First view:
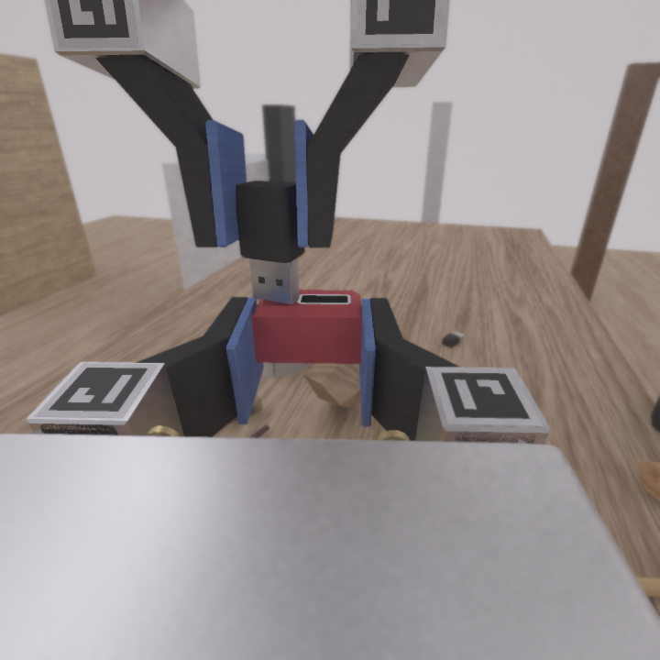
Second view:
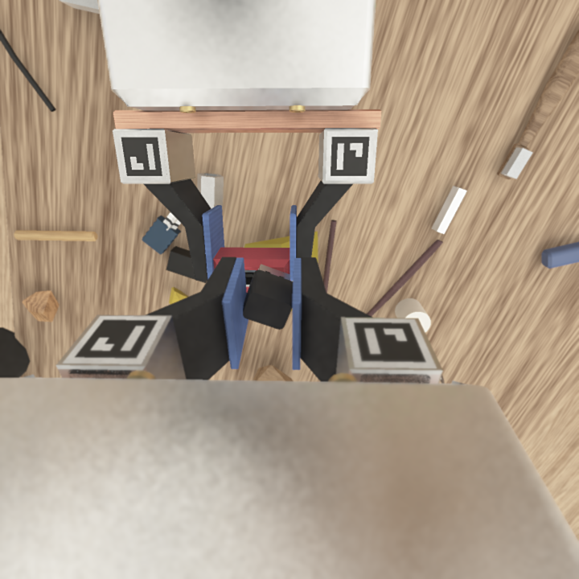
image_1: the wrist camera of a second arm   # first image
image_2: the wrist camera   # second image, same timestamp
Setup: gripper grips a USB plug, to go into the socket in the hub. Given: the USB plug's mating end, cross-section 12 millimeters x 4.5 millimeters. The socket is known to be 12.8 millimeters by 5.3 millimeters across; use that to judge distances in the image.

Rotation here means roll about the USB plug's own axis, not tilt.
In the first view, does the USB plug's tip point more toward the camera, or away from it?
Away

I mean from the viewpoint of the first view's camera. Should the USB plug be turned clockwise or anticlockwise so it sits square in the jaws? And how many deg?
21 degrees anticlockwise

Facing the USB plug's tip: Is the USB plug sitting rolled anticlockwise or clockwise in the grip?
Anticlockwise
